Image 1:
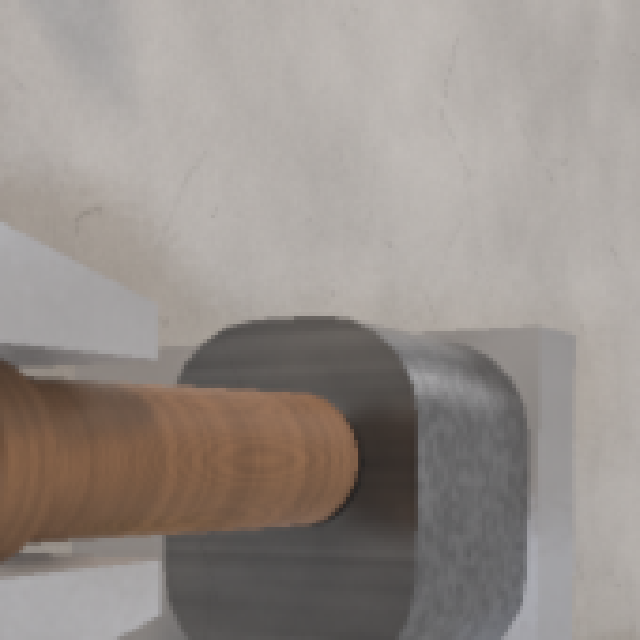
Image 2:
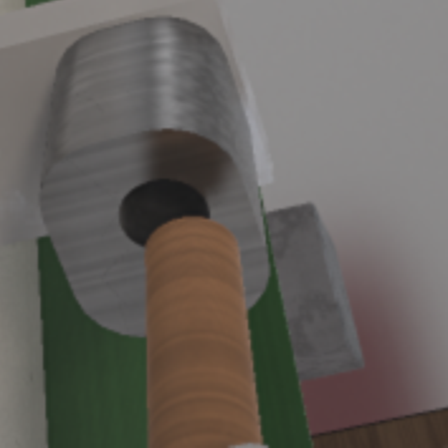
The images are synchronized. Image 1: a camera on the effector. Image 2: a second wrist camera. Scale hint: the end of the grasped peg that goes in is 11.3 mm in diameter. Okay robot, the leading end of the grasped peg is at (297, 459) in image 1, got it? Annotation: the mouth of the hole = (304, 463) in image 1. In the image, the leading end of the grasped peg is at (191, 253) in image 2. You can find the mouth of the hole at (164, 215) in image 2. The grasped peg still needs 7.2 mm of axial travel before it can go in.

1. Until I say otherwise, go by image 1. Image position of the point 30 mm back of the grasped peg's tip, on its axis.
(86, 460)
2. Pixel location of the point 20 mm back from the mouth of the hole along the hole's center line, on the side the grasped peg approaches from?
(180, 453)
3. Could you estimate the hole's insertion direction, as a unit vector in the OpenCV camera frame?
[0.64, 0.04, 0.77]
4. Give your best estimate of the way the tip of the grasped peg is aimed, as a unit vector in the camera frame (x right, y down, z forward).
[0.64, 0.00, 0.77]
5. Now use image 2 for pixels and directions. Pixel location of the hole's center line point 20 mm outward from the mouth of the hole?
(167, 350)
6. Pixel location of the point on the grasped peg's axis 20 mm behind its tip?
(202, 408)
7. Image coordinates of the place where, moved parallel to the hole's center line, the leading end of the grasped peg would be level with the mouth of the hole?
(189, 209)
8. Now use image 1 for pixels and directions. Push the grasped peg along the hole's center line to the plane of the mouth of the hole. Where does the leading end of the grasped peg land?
(337, 462)
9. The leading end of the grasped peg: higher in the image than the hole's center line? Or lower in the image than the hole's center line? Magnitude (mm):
0 mm
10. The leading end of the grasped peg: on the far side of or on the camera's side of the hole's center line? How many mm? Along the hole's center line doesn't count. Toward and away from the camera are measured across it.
Camera's side, 3 mm
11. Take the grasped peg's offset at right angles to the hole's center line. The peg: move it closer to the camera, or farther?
Farther
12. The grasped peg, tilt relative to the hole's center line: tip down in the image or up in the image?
Up
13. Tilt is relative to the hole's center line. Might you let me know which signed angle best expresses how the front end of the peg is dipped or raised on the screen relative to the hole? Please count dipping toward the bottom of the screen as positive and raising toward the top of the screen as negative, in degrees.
-2°
